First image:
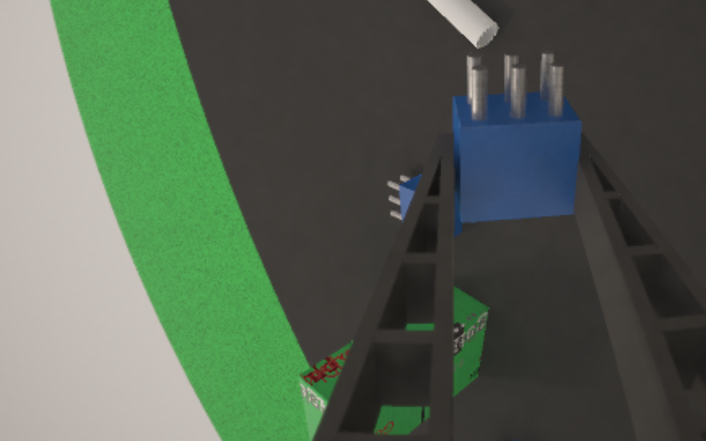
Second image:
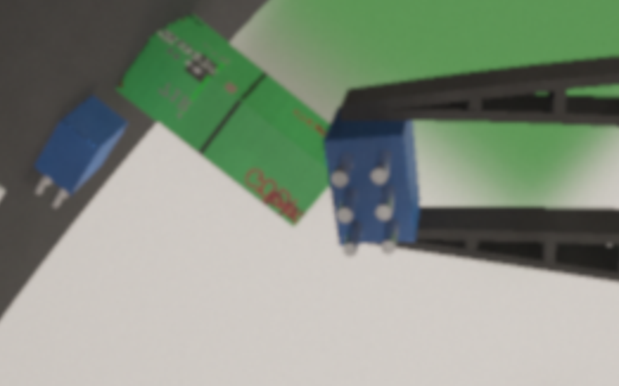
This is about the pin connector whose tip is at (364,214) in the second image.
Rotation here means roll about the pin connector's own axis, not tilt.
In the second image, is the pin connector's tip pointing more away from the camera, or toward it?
Toward

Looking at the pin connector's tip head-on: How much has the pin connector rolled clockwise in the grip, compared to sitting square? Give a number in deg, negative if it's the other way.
-5
